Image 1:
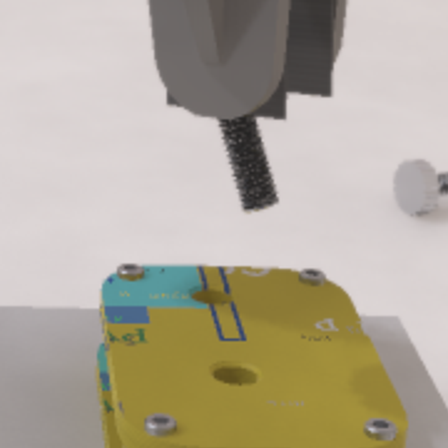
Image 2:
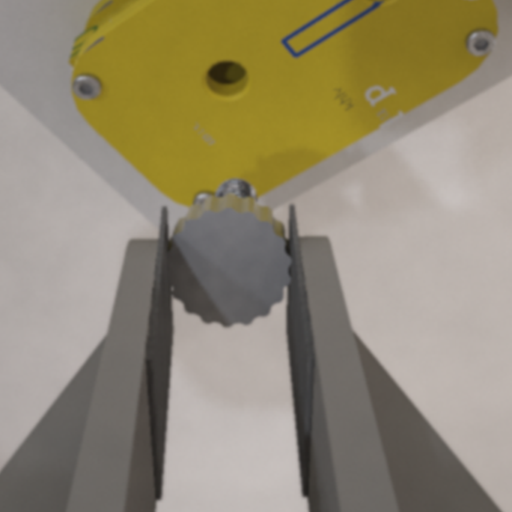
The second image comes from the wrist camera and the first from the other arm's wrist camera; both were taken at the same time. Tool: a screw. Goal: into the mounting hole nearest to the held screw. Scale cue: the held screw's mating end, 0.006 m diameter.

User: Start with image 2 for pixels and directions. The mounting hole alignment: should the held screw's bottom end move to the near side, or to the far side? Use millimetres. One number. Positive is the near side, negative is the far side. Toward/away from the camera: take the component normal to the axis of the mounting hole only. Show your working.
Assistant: Image 2: leading end at (236, 197), mounting hole at (227, 81)
Image 1: leading end at (261, 206), mounting hole at (236, 372)
Let g be the gap along the axis, d the offset away from image 2's camera, and s the offset to the right in image 2
s ≈ 1.0 mm
In image 2 it looks 16.2 mm out along the axis: 0.56 g + 0.83 d - 0.01 s = 16.2
In image 1 it looks 25.1 mm out along the axis: 0.9 g - 0.19 d + 0.39 s = 25.1
Solving: g = 27.6 mm, d = 0.9 mm
=> 0.9

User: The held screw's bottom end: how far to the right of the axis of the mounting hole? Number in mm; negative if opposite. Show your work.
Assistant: Leading end at (236, 197), mounting hole at (227, 81)
Gap along the axis ≈ 27.6 mm
Pushed straight in, it lands at (233, 85)
Its miss has a component of 6.2 px right
Scale that way ≈ 5.96 px/mm
Offset = 6.2 / 5.96 = 1.0 mm
=> 1.0

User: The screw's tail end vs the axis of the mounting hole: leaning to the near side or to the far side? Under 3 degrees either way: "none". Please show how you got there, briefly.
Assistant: If it were straight, the screw would be seen about 42° from end-on
It's seen about 21° from end-on
Its tail end leans 42 - 21 = 21° to the near side, so its leading end points to the far side
=> near side

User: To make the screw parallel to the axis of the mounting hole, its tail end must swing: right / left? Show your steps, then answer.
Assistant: Leading end at (236, 197)
20 mm back along its center line: (228, 259)
If it were straight, that would be at (239, 312)
The difference has a component of 9.0 px left
At about 8.55 px/mm, that's 9.0 / 8.55 = 1.1 mm
Its tail end leans asin(1.1 / 20) = 3° that way, so its leading end points right
=> right
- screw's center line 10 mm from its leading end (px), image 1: (243, 142)
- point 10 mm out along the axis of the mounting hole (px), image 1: (241, 314)
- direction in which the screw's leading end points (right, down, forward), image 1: [0.28, 0.94, 0.22]
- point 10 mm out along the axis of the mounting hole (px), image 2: (227, 116)
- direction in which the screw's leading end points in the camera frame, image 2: [0.04, -0.17, 0.98]
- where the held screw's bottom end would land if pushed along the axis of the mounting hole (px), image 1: (244, 372)

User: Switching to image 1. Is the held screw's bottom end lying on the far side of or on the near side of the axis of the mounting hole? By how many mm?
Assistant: 0.5 mm to the far side
